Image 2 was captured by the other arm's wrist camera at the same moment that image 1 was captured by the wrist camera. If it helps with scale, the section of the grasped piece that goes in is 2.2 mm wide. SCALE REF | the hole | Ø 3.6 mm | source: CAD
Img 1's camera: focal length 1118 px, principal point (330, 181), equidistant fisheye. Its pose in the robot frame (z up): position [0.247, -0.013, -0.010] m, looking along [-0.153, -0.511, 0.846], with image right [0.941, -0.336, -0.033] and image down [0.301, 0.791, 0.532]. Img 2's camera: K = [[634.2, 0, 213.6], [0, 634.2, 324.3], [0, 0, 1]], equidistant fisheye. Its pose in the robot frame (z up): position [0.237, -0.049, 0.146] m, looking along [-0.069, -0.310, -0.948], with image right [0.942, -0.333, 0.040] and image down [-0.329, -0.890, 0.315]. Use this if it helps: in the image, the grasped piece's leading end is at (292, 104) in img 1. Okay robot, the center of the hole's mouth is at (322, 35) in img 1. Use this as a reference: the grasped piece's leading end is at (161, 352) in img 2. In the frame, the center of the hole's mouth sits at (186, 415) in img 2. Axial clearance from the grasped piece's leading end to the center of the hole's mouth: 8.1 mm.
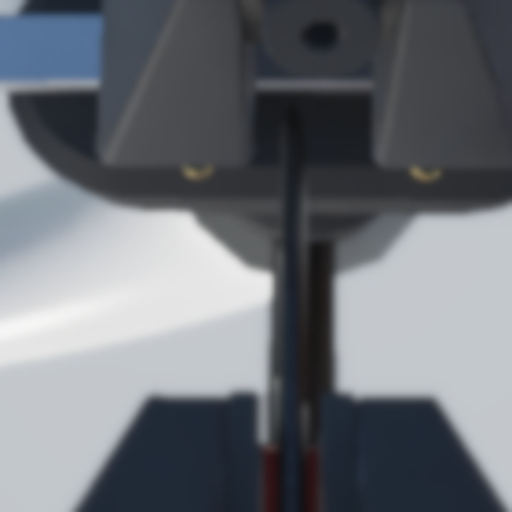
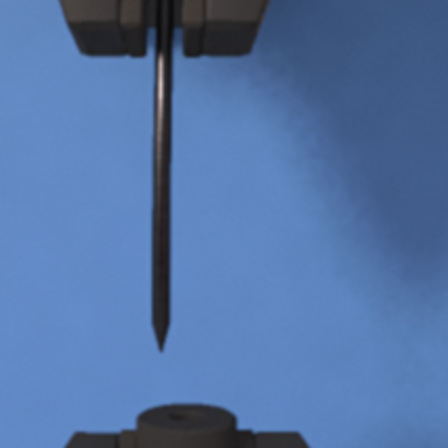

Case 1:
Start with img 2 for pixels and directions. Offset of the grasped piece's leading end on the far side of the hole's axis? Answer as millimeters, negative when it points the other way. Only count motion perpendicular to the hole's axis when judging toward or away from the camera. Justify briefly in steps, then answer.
Img 2: leading end at (161, 352), hole at (186, 415)
Img 1: leading end at (292, 104), hole at (322, 35)
Let g be the gap along the axis, d the offset away from img 2's camera, and s the offset to the right in img 2
s ≈ -2.9 mm
In img 2 it looks 7.3 mm out along the axis: 0.96 g + 0.28 d + 0.01 s = 7.3
In img 1 it looks 6.6 mm out along the axis: 0.65 g - 0.76 d + 0.01 s = 6.6
Solving: g = 8.1 mm, d = -1.8 mm
Answer: -1.8
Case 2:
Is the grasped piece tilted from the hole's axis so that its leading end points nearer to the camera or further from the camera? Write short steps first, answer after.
If it were straight, the grasped piece would be seen about 79° from end-on
It's seen about 83° from end-on
Its back end leans 83 - 79 = 4° further from the camera, so its leading end points nearer to the camera
Answer: nearer
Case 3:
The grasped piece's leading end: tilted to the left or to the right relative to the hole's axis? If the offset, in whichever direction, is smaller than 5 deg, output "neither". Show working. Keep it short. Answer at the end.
Leading end at (161, 352)
30 mm back along its center line: (163, 95)
If it were straight, that would be at (161, 91)
The difference has a component of 1.2 px to the right
At about 8.67 px/mm, that's 1.2 / 8.67 = 0.1 mm
Its back end leans asin(0.1 / 30) = 0° that way
Answer: neither
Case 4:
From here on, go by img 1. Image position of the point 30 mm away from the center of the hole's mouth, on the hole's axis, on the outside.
(326, 272)
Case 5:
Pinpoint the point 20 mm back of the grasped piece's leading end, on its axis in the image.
(291, 257)
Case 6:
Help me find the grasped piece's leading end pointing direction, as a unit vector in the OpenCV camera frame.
[-0.02, -0.69, 0.72]
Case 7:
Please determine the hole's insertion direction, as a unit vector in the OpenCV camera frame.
[-0.02, -0.74, 0.67]
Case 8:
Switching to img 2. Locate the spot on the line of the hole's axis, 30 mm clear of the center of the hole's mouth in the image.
(186, 162)
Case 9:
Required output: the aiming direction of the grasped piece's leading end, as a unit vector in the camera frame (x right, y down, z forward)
[-0.01, 1.00, 0.07]
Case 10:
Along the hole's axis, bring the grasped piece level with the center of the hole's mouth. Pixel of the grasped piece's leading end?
(161, 419)
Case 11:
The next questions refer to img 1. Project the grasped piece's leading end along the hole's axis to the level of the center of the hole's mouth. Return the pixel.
(293, 49)
